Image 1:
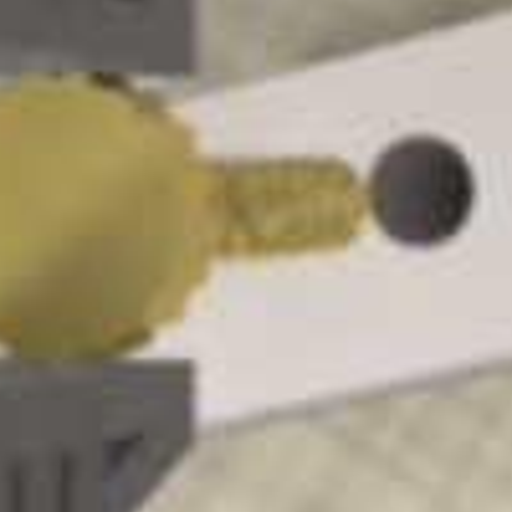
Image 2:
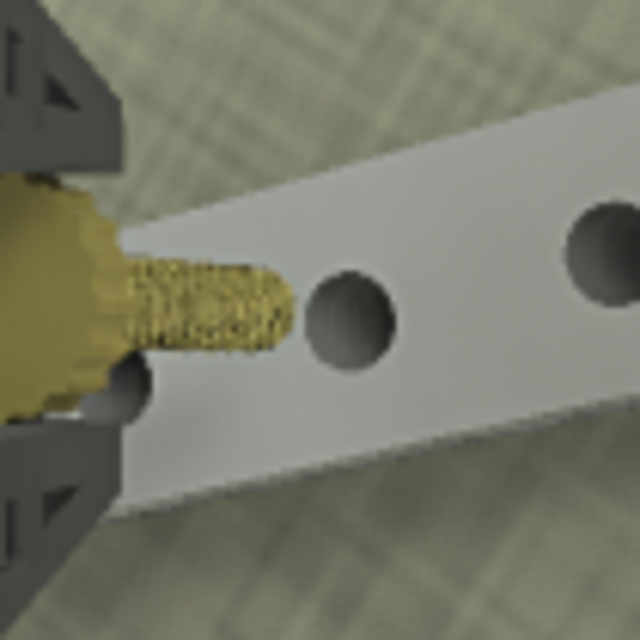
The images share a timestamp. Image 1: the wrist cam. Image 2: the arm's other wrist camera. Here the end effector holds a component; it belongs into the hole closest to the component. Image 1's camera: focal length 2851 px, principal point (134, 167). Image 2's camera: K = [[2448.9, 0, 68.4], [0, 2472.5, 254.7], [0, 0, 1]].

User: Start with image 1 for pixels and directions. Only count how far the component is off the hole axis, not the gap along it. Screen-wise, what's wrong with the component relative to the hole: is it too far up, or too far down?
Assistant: It's too far down on the screen.
